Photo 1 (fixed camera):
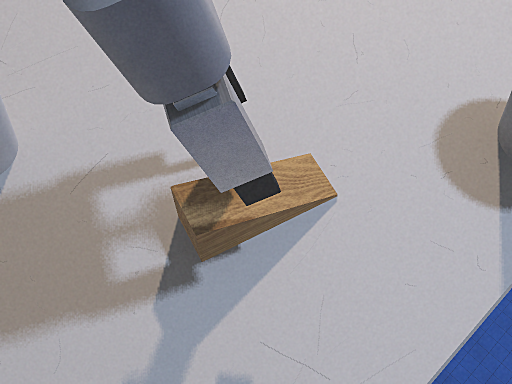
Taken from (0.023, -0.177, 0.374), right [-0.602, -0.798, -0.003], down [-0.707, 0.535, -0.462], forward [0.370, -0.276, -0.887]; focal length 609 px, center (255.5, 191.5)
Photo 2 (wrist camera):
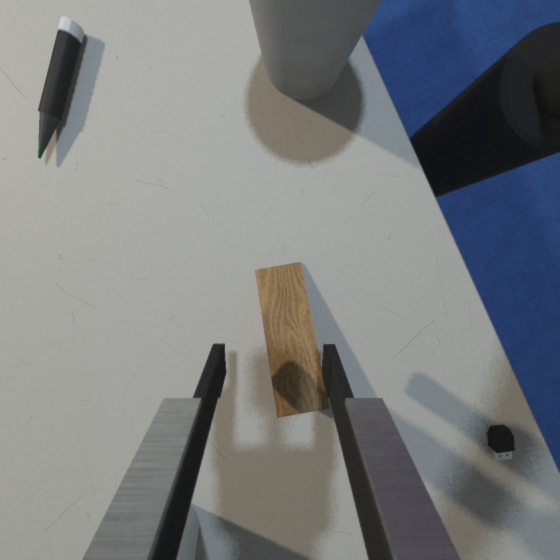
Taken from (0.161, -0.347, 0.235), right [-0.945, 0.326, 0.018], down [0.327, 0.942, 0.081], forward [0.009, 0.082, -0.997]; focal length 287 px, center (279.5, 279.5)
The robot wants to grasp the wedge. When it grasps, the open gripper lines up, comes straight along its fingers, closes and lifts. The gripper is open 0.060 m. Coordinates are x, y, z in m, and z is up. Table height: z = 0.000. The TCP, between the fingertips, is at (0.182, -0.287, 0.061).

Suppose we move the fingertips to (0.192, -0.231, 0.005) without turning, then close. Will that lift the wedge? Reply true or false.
false

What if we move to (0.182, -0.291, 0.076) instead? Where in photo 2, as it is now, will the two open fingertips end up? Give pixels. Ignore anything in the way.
(219, 361) and (324, 361)

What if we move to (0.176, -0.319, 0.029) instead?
(225, 299) and (308, 299)
